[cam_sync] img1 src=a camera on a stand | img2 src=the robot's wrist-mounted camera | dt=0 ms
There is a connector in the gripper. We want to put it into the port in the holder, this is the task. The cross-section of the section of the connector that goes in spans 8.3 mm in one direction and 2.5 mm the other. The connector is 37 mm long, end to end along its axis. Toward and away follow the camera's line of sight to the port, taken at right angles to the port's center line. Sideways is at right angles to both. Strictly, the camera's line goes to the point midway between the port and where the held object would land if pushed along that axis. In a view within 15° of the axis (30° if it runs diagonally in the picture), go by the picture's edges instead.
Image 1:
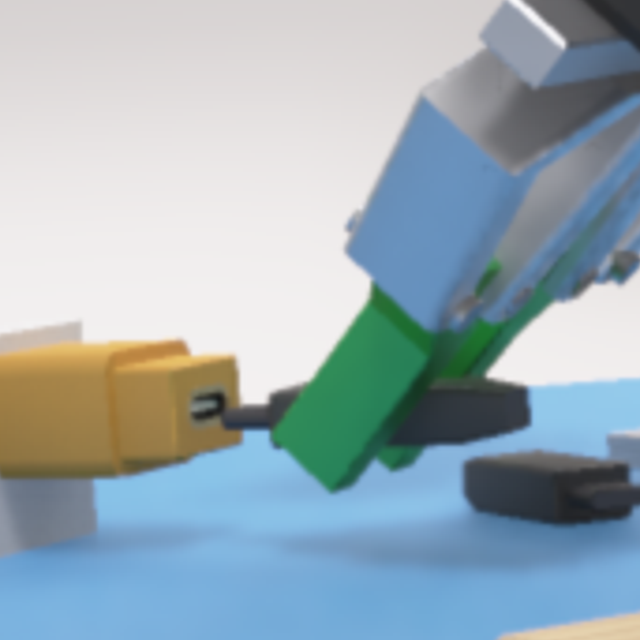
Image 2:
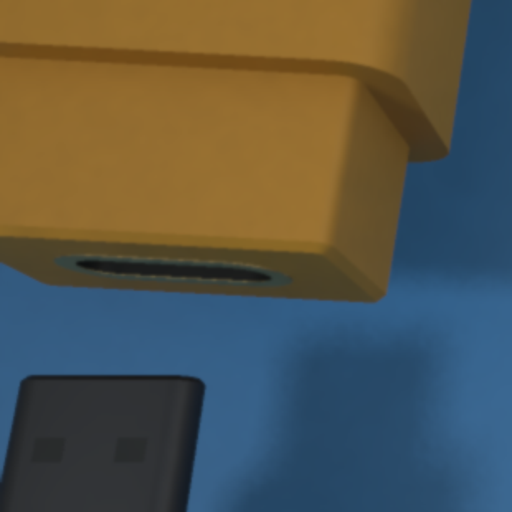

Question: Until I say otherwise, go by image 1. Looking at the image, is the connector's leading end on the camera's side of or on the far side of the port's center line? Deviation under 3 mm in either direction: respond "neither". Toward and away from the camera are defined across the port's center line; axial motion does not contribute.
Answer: neither

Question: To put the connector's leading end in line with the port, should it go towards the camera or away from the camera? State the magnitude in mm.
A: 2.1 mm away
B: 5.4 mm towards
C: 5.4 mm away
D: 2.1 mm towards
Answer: A
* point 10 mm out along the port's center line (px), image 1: (279, 404)
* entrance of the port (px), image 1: (208, 406)
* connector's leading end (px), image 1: (235, 417)
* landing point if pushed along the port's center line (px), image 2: (137, 273)
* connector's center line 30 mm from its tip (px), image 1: (460, 411)
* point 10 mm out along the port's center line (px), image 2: (126, 496)

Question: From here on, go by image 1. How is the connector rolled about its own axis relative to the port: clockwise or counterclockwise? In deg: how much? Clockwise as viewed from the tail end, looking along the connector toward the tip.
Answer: counterclockwise, 1 degree
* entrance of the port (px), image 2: (174, 270)
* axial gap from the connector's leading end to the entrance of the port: 4.8 mm
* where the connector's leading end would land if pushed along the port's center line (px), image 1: (200, 418)

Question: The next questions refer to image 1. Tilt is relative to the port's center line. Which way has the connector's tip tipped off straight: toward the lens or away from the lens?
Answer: Toward the lens, by 3°.

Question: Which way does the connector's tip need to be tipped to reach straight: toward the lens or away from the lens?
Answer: Away from the lens, by 3°.
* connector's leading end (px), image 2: (114, 378)
